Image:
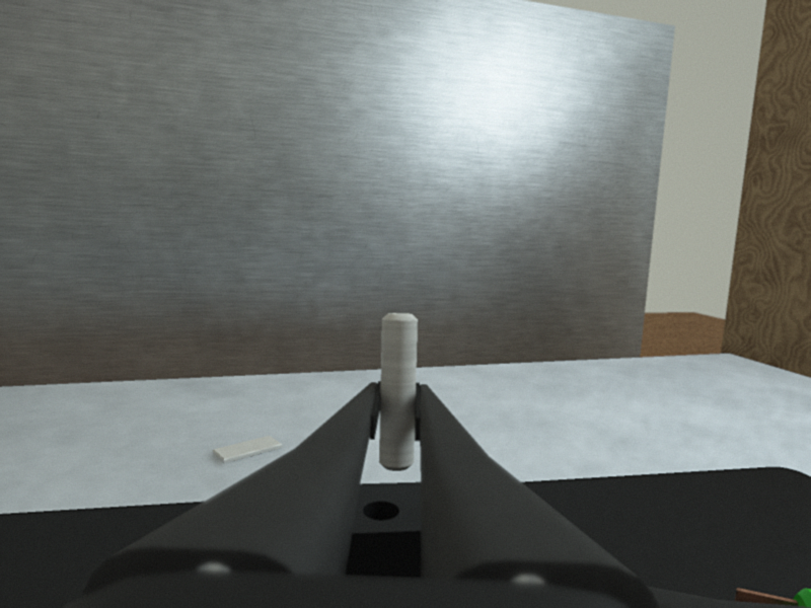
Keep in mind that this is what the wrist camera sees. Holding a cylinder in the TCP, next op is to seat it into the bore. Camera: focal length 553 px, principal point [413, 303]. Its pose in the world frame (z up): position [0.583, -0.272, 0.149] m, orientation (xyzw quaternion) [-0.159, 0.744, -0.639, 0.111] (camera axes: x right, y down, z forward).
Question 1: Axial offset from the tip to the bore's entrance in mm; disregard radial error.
17 mm
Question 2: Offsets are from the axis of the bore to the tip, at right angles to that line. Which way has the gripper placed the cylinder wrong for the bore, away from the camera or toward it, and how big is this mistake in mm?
Toward the camera, 4 mm.
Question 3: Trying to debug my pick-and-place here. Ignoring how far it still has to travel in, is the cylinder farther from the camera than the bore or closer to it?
Closer
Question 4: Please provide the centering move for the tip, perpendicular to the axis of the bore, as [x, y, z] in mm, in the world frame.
[5.6, -1.6, 0.0]
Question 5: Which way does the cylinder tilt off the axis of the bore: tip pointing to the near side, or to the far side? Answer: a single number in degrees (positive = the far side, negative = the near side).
-8
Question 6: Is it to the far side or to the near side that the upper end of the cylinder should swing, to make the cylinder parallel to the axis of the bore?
near side
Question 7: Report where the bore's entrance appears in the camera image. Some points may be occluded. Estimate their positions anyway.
[381, 510]
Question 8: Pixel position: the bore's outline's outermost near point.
[380, 520]
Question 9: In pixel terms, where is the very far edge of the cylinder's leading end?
[396, 463]
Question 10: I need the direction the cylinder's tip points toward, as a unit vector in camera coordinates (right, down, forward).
[-0.02, 1.00, 0.03]
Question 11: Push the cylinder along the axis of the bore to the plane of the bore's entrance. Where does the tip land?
[394, 516]
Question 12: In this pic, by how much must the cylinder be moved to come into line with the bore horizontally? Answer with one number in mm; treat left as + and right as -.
+4 mm
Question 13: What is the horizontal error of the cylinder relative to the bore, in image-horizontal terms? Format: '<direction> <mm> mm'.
right 4 mm
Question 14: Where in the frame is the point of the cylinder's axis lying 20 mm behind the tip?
[397, 404]
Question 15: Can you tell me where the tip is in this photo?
[396, 467]
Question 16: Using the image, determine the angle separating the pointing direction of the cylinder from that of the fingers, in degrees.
98
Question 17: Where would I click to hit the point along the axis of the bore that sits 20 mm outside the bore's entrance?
[382, 453]
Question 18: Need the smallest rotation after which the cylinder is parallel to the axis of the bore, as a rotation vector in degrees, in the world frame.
[-7, -4, 0]
